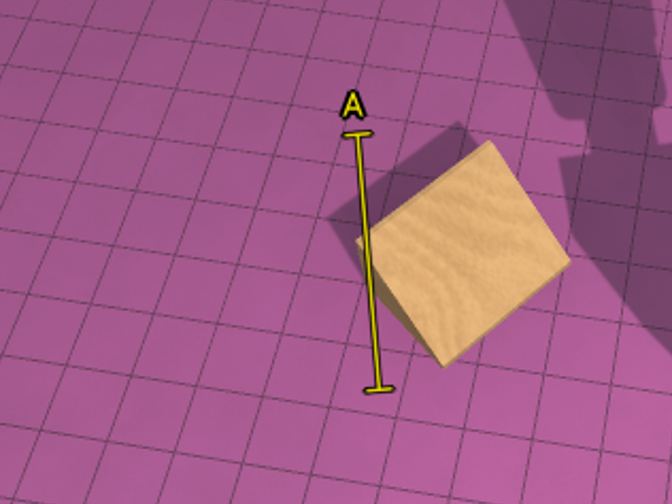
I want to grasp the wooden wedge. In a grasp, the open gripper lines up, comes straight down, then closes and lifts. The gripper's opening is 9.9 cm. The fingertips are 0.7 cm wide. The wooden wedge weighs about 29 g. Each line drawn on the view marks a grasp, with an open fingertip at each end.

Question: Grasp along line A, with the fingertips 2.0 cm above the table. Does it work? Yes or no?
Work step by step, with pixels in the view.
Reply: Open fingertips: (357, 134) and (379, 389)
Way in: clear.
The fingers overlap it by 1.4 cm from their tips.
They meet a corner or a slope.
That's too steep for friction to hold.
Answer: No
